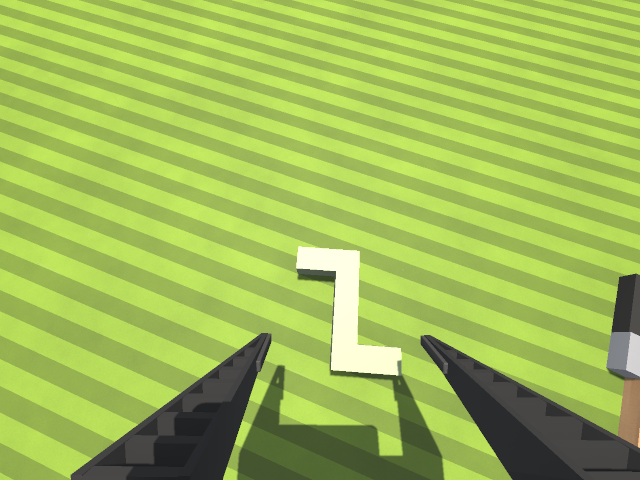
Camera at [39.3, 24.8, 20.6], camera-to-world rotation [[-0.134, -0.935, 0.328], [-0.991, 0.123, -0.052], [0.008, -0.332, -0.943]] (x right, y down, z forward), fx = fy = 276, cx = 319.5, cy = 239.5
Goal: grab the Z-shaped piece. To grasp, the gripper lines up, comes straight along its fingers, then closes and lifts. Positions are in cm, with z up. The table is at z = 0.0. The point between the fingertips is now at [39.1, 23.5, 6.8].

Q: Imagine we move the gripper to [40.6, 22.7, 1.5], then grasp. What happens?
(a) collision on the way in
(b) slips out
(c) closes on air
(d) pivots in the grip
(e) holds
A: e
